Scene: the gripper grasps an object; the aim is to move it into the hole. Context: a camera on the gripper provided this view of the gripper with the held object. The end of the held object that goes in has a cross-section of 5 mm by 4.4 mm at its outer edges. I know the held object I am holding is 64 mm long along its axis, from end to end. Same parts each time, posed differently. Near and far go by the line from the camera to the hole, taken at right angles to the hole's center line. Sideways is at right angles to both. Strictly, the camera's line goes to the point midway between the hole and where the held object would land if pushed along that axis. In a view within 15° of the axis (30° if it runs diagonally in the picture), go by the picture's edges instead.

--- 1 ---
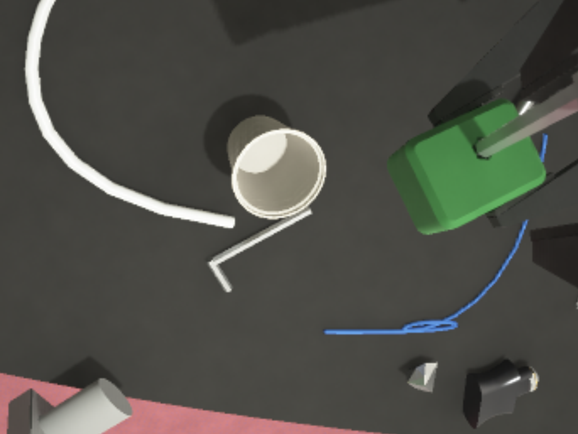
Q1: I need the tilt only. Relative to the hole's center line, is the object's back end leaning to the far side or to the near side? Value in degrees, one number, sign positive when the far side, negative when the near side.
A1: -6
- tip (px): (484, 148)
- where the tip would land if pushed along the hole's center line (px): (483, 148)

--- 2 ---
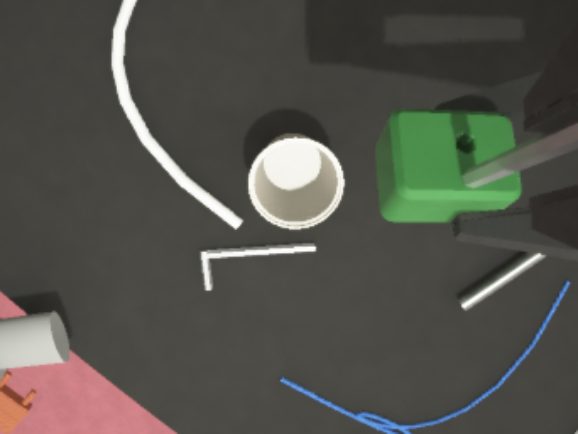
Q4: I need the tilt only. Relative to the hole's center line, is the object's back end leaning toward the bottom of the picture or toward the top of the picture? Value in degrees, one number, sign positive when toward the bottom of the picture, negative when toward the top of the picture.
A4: 10
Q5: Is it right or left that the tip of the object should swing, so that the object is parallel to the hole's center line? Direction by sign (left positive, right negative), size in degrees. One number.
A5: -1
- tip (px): (470, 178)
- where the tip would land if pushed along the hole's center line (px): (469, 179)

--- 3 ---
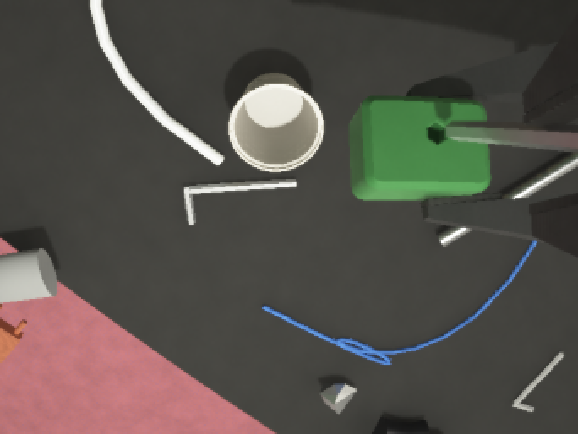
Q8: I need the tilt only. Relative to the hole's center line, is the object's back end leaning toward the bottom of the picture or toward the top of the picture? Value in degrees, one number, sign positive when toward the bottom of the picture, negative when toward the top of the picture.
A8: 14
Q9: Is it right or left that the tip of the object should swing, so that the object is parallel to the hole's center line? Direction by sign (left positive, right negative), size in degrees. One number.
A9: -6
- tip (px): (453, 130)
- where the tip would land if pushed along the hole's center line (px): (445, 135)

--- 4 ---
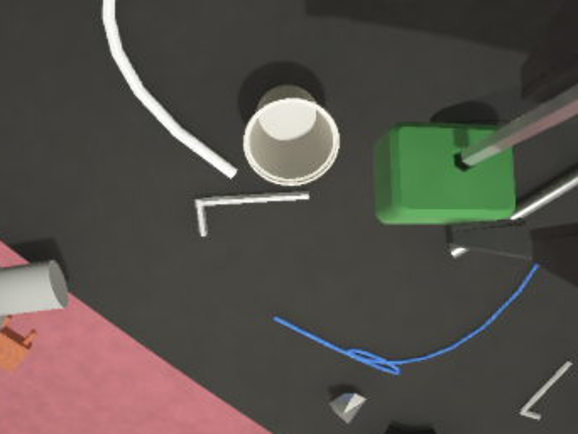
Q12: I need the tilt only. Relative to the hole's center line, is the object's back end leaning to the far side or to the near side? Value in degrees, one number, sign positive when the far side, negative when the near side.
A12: 0
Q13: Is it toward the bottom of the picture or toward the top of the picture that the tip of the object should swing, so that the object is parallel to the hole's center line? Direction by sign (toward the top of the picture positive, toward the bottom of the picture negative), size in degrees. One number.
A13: 0
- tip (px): (469, 156)
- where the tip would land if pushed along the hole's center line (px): (463, 159)

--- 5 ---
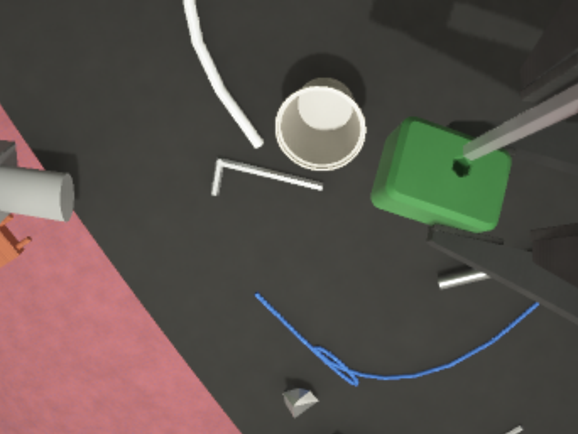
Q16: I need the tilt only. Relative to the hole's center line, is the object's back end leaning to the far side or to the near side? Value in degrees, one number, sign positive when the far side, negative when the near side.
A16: -1
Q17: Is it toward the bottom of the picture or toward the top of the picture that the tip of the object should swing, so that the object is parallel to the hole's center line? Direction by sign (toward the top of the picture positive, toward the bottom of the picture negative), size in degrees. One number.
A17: -1
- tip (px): (470, 151)
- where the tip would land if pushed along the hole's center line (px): (450, 162)

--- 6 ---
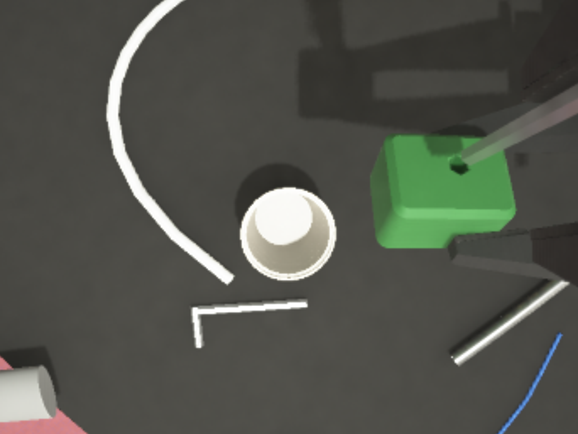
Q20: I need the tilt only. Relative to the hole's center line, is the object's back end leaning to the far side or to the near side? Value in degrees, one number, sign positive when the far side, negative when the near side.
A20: -15
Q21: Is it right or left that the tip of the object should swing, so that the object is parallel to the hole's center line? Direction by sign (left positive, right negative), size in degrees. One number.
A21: -11
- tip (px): (469, 156)
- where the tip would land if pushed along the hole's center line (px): (461, 168)
